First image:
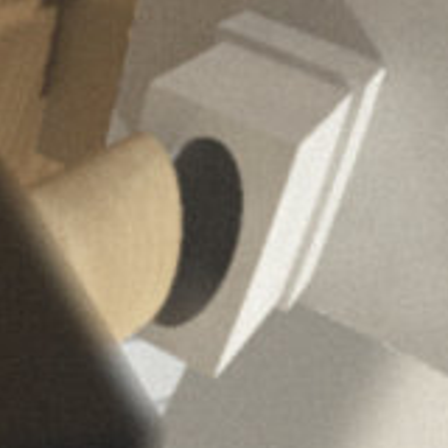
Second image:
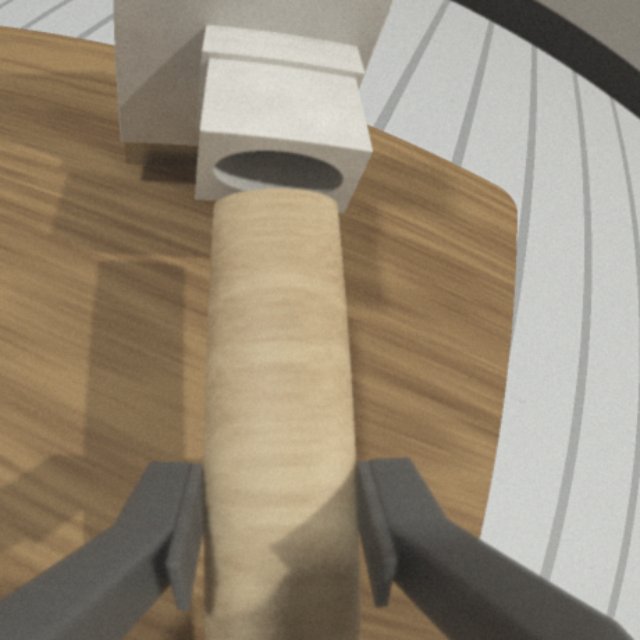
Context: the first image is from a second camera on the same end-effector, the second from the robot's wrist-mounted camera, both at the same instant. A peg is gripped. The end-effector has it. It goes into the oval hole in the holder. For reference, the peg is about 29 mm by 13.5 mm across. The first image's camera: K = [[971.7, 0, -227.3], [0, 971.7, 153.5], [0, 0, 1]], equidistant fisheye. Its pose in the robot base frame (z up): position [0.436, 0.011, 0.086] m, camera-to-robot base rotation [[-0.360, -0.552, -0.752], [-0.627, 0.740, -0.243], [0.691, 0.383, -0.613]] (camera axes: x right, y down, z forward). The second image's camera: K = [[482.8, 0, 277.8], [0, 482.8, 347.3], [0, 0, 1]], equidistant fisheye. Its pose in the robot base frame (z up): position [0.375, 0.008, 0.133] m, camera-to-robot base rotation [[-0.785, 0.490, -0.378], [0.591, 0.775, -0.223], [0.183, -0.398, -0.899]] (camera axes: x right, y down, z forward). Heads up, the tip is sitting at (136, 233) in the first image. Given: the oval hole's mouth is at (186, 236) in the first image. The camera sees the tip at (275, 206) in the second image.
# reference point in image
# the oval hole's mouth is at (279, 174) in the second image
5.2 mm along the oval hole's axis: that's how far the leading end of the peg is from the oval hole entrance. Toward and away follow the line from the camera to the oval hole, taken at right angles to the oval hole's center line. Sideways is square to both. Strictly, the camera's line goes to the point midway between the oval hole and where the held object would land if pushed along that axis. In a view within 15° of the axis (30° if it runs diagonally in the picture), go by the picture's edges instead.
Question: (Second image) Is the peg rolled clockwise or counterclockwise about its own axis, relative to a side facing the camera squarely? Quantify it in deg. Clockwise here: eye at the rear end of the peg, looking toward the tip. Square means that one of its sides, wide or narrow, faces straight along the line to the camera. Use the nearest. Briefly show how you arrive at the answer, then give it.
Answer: Across its tip, its midline runs from (215, 208) to (335, 206)
Square to the camera, that would run from (215, 208) to (335, 206)
So it's rolled about 0°
=> 0°
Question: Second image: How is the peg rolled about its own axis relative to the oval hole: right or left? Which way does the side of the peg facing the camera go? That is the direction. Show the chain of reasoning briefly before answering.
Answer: Across its tip, its midline runs from (215, 208) to (335, 206)
Matched to the oval hole, that would run from (215, 201) to (333, 212)
So it's rolled about 11° left
=> Left
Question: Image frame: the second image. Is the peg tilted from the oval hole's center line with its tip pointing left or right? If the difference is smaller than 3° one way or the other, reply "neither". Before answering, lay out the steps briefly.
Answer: Tip at (275, 206)
50 mm back along its center line: (279, 420)
If it were straight, that would be at (282, 416)
The difference has a component of 3.7 px left
At about 5.27 px/mm, that's 3.7 / 5.27 = 0.7 mm
Its rear end leans asin(0.7 / 50) = 1° that way, so its tip points right
=> neither
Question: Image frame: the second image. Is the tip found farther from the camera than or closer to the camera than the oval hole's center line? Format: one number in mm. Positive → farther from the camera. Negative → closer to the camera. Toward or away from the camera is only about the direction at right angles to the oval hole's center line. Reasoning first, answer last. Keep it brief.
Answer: The second image: tip at (275, 206), oval hole at (279, 174)
The first image: tip at (136, 233), oval hole at (186, 236)
Let g be the gap along the axis, d the offset away from the second image's camera, and s the offset to the right in the second image
s ≈ -1.2 mm
In the second image it looks 7.5 mm out along the axis: 0.72 g + 0.7 d + 0.01 s = 7.5
In the first image it looks -4.9 mm across the axis (down is positive): -0.78 d + 0.63 s = -4.9
Solving: g = 5.3 mm, d = 5.3 mm
=> 5.3
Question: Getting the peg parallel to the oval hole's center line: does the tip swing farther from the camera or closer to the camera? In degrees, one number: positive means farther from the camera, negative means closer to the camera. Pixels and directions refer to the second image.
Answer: 4
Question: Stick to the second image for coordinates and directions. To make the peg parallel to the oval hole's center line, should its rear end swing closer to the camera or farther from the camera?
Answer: Closer
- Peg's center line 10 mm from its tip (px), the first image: (98, 257)
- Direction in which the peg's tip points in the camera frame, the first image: [0.76, -0.26, 0.59]
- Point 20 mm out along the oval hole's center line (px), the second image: (282, 243)
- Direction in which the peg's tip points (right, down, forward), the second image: [-0.02, -0.94, 0.34]
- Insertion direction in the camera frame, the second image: [-0.03, -0.92, 0.40]
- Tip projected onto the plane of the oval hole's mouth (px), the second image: (275, 190)
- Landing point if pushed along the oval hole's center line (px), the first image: (152, 220)
